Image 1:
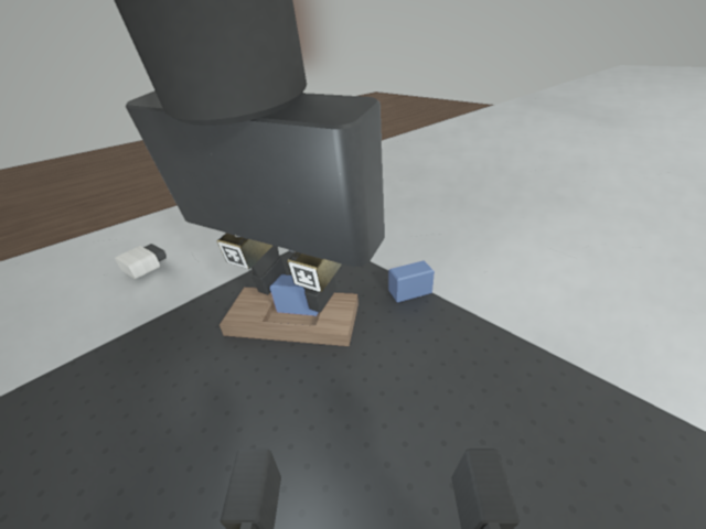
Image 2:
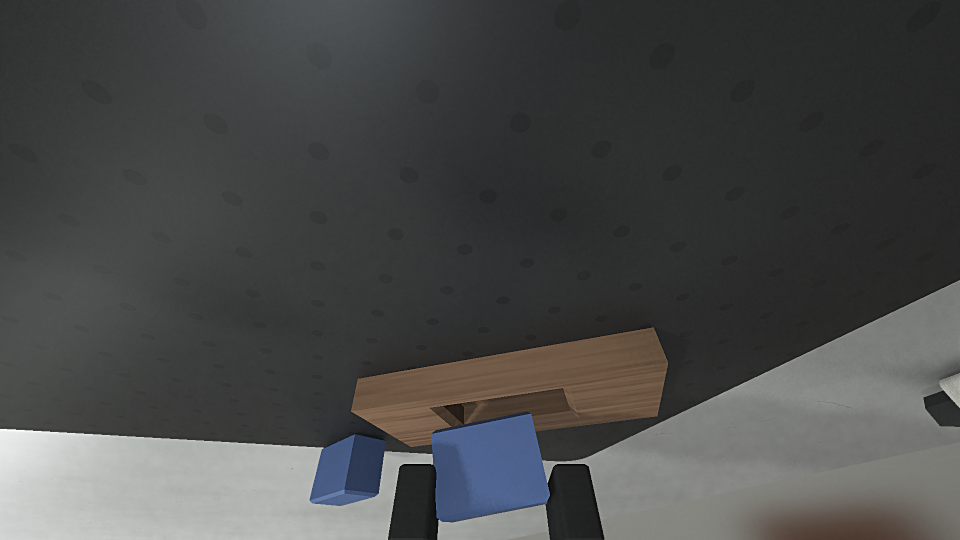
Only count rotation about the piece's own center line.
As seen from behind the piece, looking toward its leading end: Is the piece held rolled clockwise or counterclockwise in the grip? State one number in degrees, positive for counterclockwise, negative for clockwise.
+9

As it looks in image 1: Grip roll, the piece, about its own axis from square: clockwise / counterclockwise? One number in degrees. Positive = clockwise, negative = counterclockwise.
-9

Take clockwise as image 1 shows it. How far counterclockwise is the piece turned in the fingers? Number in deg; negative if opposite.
+9
